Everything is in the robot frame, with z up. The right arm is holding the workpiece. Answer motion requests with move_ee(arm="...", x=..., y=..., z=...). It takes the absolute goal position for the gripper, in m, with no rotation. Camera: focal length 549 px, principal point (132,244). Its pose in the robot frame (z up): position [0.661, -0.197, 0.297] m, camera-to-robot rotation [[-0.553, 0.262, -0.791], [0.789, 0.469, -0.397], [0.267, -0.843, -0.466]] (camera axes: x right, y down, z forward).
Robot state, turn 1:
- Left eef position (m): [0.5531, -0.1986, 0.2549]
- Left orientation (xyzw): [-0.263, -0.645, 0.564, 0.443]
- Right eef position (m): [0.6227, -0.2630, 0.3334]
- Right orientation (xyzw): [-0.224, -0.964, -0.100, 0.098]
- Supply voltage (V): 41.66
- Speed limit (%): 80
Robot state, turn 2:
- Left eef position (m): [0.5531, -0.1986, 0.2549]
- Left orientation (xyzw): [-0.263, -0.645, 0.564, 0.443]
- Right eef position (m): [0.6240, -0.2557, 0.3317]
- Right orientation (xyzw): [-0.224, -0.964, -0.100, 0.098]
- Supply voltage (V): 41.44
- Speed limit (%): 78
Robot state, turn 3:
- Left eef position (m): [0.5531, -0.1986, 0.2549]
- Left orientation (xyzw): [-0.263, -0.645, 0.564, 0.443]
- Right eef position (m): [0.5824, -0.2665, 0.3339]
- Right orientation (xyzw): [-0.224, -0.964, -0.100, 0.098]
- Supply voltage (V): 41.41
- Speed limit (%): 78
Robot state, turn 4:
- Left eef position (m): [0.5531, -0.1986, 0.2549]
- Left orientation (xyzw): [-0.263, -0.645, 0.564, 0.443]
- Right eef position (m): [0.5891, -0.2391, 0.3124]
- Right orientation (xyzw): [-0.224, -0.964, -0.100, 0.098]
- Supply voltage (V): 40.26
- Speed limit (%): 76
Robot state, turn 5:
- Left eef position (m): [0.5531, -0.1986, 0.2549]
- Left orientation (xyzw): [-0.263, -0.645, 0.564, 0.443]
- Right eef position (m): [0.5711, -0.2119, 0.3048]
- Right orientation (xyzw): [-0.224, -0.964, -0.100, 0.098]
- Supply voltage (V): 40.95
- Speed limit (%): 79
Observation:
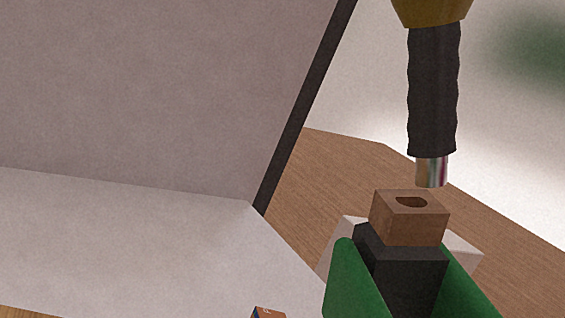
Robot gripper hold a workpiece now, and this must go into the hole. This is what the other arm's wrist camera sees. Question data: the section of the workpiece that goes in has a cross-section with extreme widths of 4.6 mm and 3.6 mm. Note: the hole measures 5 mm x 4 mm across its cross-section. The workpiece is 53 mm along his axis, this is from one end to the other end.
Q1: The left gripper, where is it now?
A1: [0.5531, -0.1986, 0.2549]
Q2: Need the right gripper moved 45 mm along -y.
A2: move_ee(arm="right", x=0.5711, y=-0.2569, z=0.3048)
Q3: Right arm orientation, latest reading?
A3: [-0.224, -0.964, -0.100, 0.098]
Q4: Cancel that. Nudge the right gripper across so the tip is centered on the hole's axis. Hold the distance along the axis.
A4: move_ee(arm="right", x=0.5680, y=-0.2142, z=0.3050)
